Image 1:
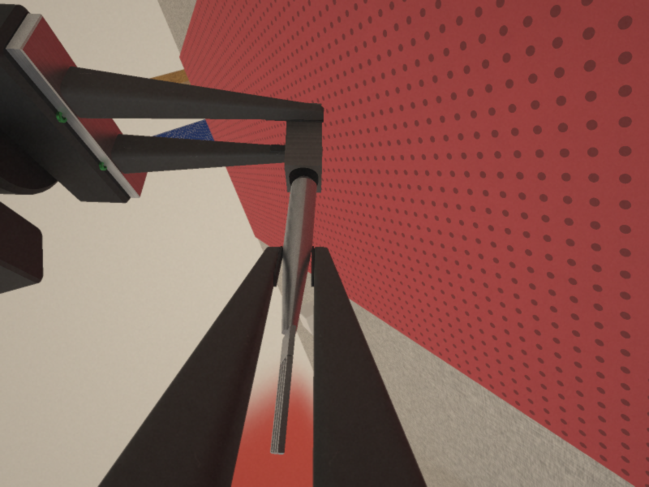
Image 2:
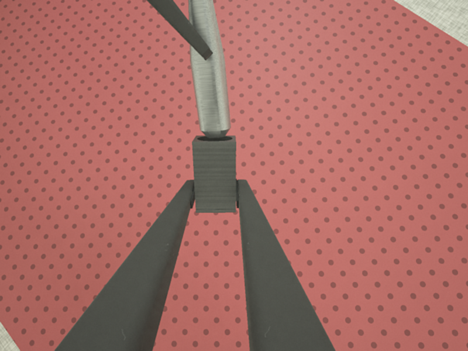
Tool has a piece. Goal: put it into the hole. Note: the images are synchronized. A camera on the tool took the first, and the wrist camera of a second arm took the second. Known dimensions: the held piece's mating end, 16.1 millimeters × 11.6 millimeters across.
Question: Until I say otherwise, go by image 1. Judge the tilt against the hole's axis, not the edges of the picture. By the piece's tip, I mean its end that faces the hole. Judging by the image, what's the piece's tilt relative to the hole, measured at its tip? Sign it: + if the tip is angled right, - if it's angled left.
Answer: 3°

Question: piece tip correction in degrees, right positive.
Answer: -3
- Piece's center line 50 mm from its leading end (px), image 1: [294, 279]
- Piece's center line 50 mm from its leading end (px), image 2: [203, 23]

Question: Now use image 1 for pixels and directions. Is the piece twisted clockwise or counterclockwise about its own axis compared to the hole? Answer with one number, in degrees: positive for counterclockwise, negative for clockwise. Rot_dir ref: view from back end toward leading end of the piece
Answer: -12

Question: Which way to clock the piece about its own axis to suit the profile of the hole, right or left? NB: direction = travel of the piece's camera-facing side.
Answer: Left

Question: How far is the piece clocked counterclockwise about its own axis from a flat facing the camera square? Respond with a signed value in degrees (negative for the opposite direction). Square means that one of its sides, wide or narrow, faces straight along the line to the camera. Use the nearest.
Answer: -8
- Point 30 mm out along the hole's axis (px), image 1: [302, 236]
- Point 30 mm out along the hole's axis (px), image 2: [213, 75]
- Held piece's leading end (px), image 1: [304, 182]

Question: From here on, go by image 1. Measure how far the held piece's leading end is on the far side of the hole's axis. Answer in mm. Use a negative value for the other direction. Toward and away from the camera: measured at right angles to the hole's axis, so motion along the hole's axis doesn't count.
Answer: 0.7

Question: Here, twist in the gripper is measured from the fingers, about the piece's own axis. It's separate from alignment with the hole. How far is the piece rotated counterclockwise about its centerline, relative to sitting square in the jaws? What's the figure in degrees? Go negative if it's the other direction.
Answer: -13
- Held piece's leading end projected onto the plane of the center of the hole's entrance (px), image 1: [304, 180]

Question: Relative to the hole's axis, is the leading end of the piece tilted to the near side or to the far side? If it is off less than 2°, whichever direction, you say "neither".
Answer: Far side

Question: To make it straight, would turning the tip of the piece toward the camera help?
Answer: Yes
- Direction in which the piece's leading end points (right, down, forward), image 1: [0.05, -0.85, 0.52]
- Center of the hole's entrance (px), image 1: [303, 179]
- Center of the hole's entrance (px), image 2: [214, 138]
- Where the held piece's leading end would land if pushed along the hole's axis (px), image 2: [216, 138]
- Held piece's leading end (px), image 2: [216, 136]
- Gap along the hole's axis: 1.2 mm
